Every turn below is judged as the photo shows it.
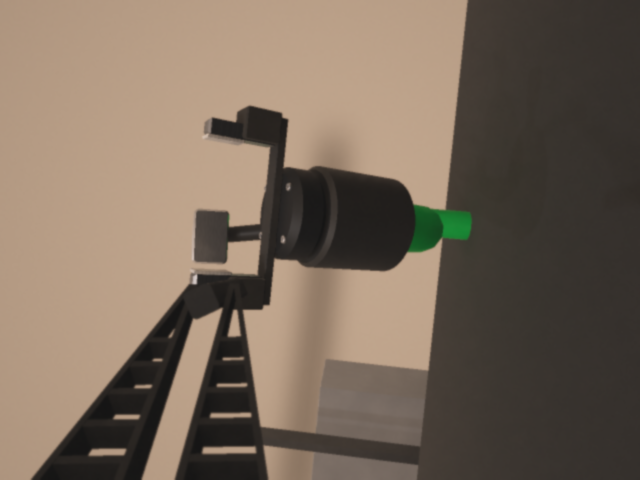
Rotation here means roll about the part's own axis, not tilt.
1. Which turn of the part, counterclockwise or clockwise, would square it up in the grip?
Clockwise
